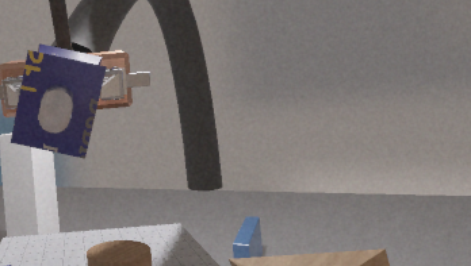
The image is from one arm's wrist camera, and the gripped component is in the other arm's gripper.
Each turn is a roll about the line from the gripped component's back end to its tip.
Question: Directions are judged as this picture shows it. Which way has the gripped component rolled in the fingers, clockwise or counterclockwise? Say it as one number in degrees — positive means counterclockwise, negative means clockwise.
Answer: -18

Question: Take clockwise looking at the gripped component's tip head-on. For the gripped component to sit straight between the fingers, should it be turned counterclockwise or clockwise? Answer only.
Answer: counterclockwise

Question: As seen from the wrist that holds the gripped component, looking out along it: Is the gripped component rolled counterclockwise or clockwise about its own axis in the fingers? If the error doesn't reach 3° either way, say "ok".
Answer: counterclockwise
